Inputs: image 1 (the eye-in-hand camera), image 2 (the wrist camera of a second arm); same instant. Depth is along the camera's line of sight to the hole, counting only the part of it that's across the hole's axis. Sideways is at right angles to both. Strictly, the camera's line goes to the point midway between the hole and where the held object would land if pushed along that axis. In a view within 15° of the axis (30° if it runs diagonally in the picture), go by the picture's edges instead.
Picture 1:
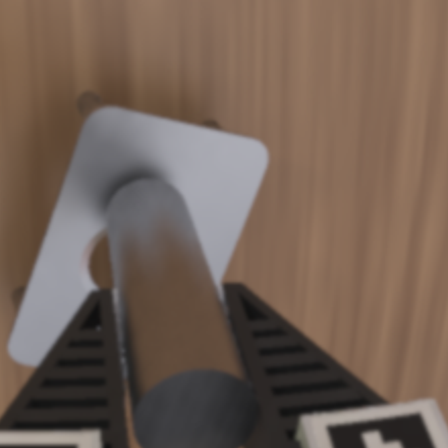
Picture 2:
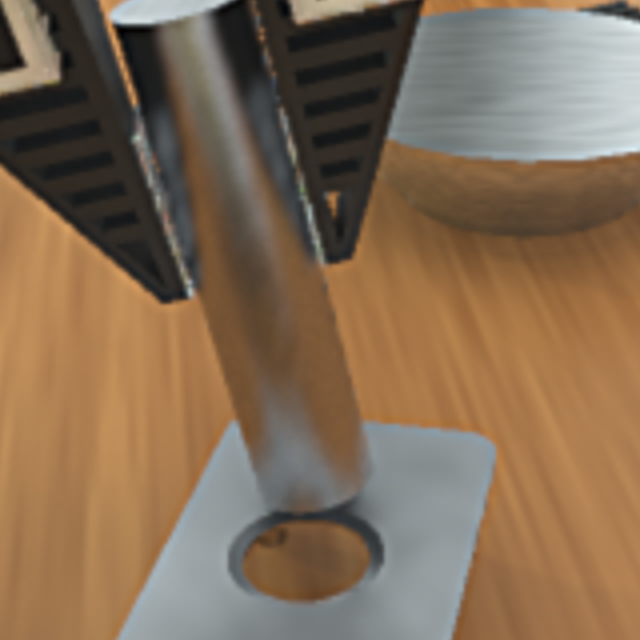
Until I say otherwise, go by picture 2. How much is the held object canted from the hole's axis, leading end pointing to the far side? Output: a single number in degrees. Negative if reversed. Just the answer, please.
-3.5
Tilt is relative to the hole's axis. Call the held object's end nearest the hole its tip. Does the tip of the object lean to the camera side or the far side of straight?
It leans to the camera side, by 3.5°.
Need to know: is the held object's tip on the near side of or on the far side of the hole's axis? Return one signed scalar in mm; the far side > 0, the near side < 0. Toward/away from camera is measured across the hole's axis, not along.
12
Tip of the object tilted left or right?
Right
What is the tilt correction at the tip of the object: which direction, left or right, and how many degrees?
Left, 10.6°
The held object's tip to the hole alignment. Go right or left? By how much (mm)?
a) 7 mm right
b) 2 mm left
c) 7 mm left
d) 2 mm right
b
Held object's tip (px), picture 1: [147, 217]
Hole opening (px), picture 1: [129, 263]
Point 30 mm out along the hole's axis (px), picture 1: [175, 349]
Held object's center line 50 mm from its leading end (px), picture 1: [181, 360]
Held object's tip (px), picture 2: [316, 477]
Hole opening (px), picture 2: [306, 554]
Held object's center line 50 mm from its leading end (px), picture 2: [213, 119]
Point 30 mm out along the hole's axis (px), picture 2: [292, 351]
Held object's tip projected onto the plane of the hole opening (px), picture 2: [317, 497]
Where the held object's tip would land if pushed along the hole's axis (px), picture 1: [142, 209]
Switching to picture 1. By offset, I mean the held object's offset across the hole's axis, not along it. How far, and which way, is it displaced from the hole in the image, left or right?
7 mm right
